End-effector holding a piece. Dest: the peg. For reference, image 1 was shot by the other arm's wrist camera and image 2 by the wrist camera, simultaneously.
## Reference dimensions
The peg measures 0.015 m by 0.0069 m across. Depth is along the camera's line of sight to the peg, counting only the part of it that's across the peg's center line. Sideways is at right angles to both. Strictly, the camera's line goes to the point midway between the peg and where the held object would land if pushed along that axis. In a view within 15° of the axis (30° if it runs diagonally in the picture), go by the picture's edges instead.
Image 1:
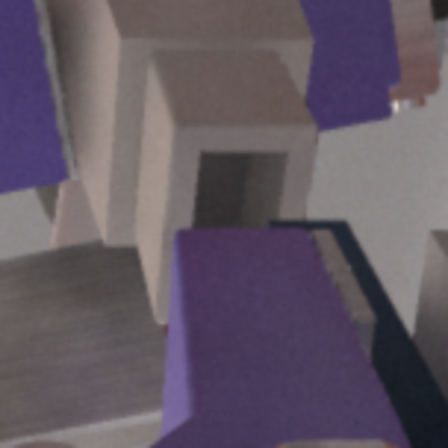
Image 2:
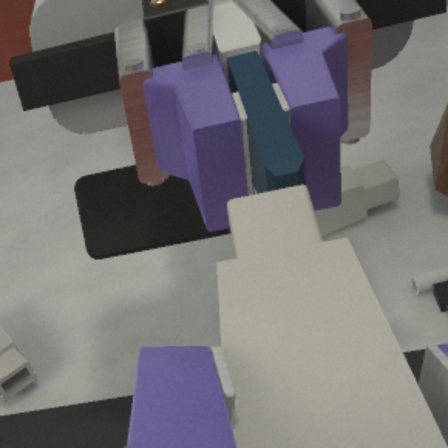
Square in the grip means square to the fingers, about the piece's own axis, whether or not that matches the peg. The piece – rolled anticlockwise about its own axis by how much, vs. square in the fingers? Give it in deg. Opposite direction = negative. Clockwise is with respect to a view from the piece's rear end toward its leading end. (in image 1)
12.7
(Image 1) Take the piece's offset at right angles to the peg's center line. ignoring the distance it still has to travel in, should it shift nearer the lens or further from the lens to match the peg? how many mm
further from the lens, 4 mm
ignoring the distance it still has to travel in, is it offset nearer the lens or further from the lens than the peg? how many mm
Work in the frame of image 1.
nearer the lens, 4 mm
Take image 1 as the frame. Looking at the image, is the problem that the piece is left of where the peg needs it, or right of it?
It's left of it.
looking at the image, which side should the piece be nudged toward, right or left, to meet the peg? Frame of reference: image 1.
right
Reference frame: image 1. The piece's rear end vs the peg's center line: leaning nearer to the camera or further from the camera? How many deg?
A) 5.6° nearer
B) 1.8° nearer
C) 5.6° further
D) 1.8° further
A
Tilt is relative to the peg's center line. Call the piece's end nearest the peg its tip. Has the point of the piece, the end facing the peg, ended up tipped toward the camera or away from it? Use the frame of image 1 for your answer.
Away from it
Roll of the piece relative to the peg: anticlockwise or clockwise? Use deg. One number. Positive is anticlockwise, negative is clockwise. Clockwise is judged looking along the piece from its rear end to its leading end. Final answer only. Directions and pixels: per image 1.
1.2
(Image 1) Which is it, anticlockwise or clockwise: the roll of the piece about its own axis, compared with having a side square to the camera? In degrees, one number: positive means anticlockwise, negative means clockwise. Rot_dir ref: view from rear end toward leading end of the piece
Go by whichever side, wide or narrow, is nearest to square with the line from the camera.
23.2
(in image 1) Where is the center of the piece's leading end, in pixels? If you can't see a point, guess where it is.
(234, 229)
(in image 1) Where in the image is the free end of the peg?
(295, 289)
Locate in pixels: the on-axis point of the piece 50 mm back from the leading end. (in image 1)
(164, 33)
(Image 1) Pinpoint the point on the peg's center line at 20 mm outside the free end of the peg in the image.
(258, 204)
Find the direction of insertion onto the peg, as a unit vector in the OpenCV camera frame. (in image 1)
[0.00, 0.46, -0.89]
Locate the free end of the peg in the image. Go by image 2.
(288, 204)
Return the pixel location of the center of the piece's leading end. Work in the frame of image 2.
(270, 242)
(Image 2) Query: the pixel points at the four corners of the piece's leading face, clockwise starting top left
(226, 199), (306, 182), (311, 282), (239, 295)
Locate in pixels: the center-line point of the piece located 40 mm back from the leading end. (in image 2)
(309, 410)
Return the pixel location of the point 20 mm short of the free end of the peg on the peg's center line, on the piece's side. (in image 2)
(310, 263)
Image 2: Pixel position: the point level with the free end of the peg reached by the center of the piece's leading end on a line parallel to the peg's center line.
(264, 221)
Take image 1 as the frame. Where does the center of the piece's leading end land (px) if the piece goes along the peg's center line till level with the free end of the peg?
(247, 263)
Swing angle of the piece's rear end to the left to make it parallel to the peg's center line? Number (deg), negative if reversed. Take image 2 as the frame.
-2.8
